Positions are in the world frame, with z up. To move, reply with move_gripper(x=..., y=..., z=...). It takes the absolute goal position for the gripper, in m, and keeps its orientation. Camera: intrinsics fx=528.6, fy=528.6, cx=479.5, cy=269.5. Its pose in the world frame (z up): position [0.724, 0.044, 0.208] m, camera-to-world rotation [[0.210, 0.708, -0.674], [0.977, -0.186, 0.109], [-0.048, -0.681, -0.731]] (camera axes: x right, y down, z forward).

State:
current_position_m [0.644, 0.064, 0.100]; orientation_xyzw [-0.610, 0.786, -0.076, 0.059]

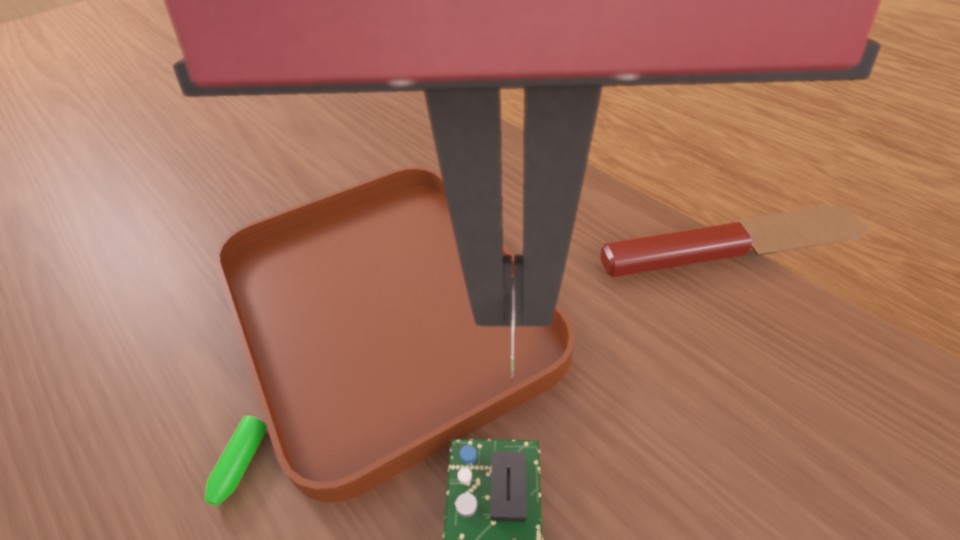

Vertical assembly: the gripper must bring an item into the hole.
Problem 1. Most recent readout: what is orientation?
[-0.610, 0.786, -0.076, 0.059]

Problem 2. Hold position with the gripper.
move_gripper(x=0.644, y=0.064, z=0.100)

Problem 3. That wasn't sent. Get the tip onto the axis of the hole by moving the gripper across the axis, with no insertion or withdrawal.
move_gripper(x=0.653, y=0.060, z=0.100)
